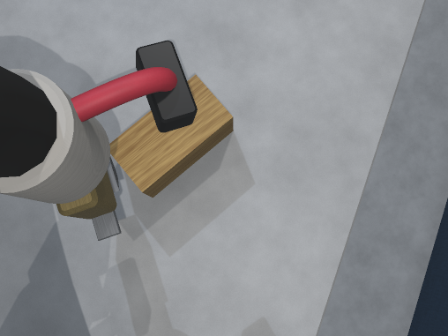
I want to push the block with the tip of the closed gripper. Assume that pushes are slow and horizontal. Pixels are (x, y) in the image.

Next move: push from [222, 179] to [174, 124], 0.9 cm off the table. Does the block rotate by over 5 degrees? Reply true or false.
true
